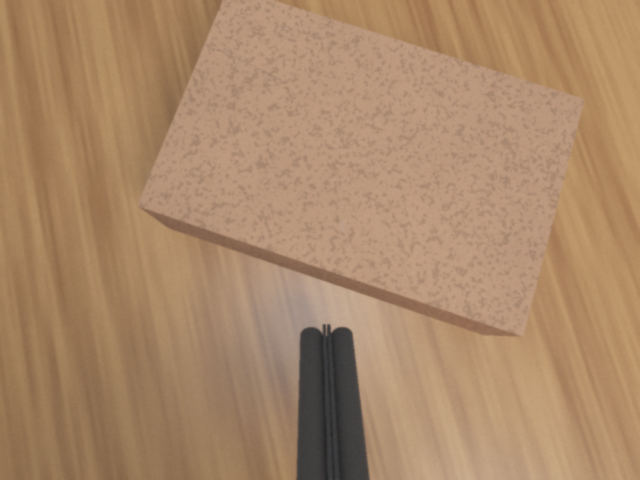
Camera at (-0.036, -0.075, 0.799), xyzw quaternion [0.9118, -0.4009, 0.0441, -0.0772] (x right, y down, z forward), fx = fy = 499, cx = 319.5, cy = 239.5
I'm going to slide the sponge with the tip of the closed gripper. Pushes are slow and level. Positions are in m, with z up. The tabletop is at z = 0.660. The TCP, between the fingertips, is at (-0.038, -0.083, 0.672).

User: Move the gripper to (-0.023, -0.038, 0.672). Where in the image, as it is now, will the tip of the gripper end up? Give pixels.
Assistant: (240, 199)

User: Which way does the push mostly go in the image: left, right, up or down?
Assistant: up

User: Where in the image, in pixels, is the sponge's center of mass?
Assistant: (361, 168)

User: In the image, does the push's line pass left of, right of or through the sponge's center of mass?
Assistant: Left of it

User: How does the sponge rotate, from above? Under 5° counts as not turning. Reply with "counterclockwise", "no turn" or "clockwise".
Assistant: clockwise

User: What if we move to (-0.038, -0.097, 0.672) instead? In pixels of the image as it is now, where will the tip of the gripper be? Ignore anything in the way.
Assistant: (371, 401)
